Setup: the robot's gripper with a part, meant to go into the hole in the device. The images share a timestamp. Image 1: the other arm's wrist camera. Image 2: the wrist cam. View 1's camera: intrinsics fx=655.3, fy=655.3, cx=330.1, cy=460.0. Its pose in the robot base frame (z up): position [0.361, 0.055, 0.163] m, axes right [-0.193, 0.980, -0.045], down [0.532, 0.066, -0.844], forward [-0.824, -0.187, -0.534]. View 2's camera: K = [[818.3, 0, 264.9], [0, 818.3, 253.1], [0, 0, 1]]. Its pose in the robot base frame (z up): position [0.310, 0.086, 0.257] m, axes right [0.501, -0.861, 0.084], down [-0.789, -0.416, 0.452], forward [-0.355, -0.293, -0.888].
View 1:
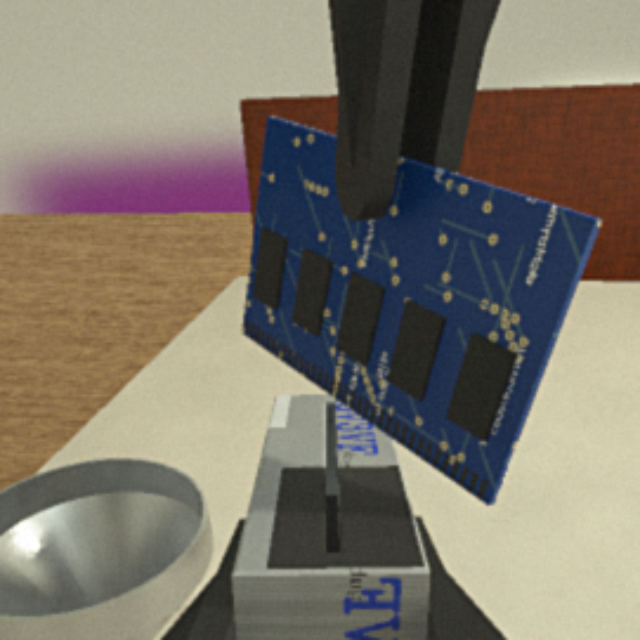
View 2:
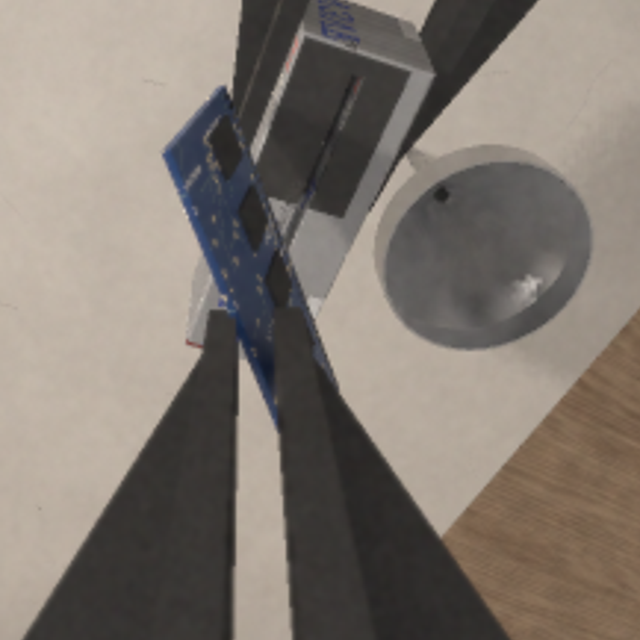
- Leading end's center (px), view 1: (346, 404)
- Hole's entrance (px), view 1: (331, 457)
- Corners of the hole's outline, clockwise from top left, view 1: (325, 402), (334, 402), (341, 548), (325, 549)
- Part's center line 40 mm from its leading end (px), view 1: (394, 184)
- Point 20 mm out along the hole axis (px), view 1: (330, 358)
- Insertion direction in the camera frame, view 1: [0.01, 0.92, 0.39]
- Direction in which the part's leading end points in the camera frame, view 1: [-0.18, 0.84, 0.51]
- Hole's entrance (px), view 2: (295, 224)
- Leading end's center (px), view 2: (283, 248)
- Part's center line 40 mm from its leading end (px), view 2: (254, 344)
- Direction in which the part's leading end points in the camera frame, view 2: [0.14, -0.40, 0.90]
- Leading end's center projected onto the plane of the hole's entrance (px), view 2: (282, 219)
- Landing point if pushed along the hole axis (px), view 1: (346, 457)
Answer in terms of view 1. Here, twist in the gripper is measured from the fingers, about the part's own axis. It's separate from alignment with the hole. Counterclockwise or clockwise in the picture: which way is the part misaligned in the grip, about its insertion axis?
counterclockwise
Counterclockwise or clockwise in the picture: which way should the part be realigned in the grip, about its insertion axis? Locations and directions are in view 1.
clockwise
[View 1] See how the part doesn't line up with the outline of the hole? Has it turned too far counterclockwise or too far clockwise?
counterclockwise
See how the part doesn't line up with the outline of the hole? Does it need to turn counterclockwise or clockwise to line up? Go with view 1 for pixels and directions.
clockwise
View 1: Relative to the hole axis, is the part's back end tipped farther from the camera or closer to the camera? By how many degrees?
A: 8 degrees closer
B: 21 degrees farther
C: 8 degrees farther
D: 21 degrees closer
A
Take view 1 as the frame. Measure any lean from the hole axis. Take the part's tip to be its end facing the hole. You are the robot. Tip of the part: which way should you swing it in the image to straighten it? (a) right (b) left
a
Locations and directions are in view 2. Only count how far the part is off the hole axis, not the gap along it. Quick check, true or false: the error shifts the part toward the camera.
True
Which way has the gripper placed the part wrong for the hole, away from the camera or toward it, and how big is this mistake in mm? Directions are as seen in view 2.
Toward the camera, 1.3 mm.
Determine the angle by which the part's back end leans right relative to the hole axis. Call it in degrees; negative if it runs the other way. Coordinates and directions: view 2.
-7
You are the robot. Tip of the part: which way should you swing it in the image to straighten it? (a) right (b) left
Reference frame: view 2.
b
